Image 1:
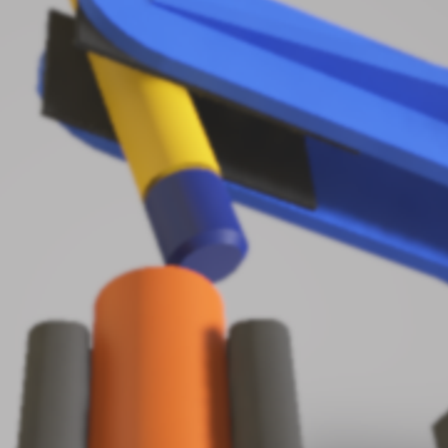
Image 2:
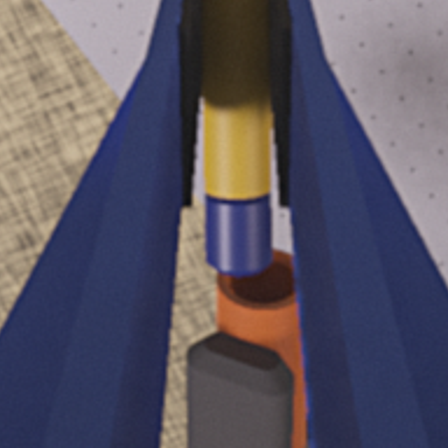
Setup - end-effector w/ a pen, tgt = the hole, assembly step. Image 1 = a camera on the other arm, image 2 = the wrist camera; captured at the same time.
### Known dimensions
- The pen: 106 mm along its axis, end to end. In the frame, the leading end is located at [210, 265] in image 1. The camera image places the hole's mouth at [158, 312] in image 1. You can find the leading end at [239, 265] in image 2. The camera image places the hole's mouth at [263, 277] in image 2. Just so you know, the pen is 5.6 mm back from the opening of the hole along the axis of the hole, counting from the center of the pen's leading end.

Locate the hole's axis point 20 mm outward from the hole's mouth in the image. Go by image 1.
[157, 184]
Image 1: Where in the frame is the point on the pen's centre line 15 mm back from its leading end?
[170, 161]
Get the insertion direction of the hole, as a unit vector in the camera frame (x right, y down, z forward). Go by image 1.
[0.02, 0.75, -0.66]
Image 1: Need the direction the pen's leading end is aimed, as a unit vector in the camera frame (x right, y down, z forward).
[0.28, 0.81, -0.52]
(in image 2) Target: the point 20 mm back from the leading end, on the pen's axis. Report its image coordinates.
[237, 117]
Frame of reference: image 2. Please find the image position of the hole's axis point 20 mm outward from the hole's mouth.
[264, 154]
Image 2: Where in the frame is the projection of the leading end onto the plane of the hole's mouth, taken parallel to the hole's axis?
[238, 299]
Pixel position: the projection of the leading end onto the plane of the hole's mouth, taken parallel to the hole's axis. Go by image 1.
[212, 304]
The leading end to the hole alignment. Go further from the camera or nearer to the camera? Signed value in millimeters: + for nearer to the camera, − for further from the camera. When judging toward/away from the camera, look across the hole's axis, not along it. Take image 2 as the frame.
-4.5
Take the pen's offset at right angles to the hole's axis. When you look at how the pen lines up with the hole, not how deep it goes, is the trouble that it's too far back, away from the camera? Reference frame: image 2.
No
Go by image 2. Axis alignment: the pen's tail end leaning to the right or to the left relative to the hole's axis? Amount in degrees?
Left, 1.1 degrees
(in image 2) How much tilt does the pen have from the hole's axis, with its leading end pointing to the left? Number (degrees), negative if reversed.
-1.1
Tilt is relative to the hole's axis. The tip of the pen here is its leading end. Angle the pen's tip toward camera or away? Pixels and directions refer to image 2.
away
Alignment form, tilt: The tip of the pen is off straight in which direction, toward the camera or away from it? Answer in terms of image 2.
The tip is off straight by 17.6° toward the camera.
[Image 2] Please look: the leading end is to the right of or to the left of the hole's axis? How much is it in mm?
Left, 3.3 mm
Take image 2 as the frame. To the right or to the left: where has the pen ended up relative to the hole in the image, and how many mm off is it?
To the left, 3.3 mm
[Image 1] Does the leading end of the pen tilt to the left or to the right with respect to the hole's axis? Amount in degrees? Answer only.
Right, 15.2 degrees
